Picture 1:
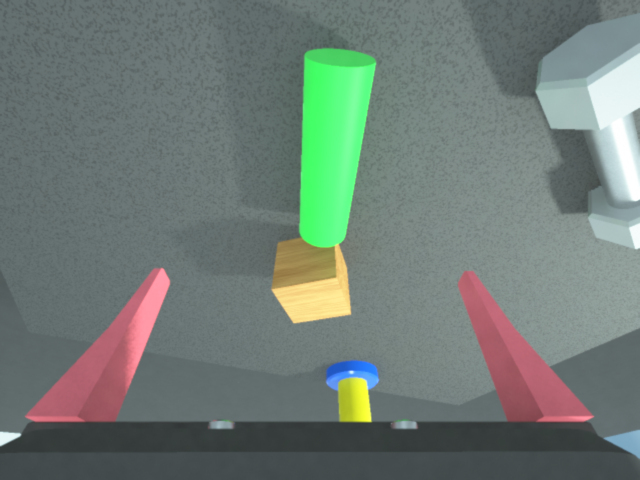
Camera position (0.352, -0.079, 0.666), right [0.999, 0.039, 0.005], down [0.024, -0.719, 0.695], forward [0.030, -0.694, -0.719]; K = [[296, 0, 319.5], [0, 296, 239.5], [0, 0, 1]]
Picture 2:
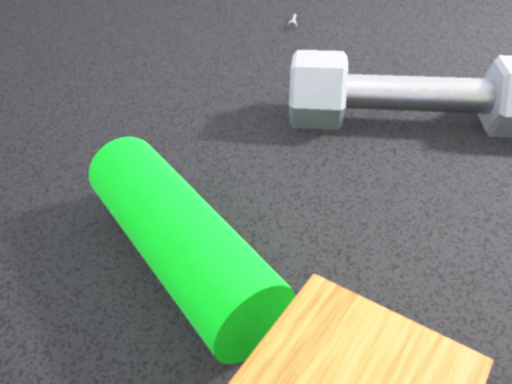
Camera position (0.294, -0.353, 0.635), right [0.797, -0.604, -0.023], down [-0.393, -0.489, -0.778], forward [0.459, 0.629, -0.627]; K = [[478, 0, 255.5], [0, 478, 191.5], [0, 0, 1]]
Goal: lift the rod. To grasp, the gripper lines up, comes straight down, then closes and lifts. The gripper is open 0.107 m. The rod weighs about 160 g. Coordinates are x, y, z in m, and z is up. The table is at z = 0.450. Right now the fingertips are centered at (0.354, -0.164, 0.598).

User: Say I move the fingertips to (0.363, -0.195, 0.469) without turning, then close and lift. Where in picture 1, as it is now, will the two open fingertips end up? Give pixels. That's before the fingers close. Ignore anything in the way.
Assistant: (254, 166) and (397, 168)

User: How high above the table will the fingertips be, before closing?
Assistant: 0.019 m

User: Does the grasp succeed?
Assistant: Yes.

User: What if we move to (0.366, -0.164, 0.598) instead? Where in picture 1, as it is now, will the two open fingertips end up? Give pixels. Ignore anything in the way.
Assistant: (200, 275) and (493, 277)

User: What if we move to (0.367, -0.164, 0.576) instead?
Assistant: (216, 234) and (472, 236)

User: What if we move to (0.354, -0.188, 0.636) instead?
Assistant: (148, 413) and (473, 413)
